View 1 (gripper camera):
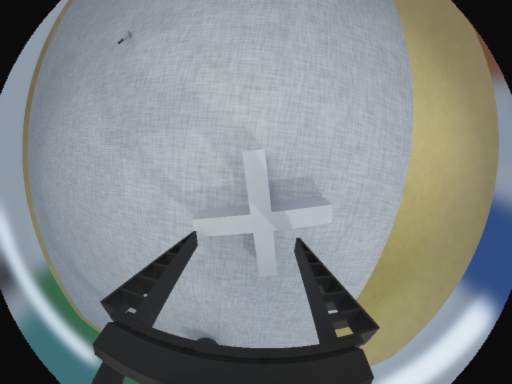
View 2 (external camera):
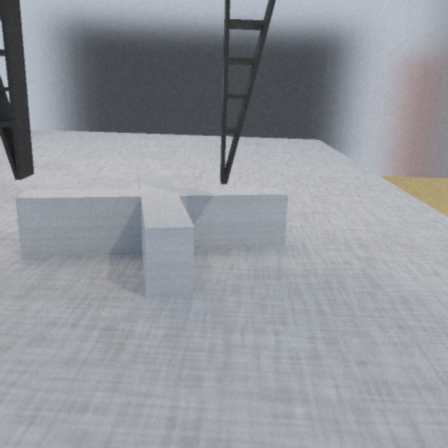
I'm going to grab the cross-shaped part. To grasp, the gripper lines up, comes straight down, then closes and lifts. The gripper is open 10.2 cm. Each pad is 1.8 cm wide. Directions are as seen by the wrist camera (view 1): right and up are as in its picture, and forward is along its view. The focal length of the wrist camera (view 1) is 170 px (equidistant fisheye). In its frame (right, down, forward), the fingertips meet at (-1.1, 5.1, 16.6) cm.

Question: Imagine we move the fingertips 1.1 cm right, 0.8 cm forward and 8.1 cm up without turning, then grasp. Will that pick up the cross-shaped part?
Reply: Yes

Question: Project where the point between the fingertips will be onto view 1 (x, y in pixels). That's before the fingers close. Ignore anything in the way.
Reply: (256, 163)

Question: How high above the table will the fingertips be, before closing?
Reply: 1.5 cm

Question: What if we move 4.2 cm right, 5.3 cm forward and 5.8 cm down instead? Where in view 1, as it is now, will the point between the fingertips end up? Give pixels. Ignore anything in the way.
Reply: (278, 270)

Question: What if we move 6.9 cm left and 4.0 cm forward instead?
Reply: (194, 231)
